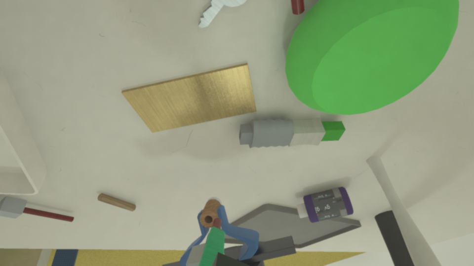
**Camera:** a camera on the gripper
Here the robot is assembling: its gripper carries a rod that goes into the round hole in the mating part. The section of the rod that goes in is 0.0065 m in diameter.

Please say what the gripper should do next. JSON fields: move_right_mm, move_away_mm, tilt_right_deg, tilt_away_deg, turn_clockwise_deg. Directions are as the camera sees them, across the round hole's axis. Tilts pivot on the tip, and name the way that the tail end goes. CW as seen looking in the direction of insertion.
{"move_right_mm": -7.7, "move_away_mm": 6.0, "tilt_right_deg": -1, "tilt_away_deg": 9, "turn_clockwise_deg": 0}
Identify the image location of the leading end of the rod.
(217, 221)
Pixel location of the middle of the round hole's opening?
(208, 219)
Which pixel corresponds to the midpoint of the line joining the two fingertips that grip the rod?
(206, 256)
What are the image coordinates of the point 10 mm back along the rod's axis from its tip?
(216, 226)
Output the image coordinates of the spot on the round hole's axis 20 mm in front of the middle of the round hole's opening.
(203, 232)
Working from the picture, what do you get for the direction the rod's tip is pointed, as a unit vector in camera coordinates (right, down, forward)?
[0.00, 0.00, 1.00]
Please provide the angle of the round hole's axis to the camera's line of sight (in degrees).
30
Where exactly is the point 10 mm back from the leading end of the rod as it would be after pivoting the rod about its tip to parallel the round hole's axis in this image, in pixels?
(215, 228)
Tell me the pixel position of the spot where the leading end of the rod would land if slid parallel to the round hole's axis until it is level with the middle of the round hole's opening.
(219, 216)
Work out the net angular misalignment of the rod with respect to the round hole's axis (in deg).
9
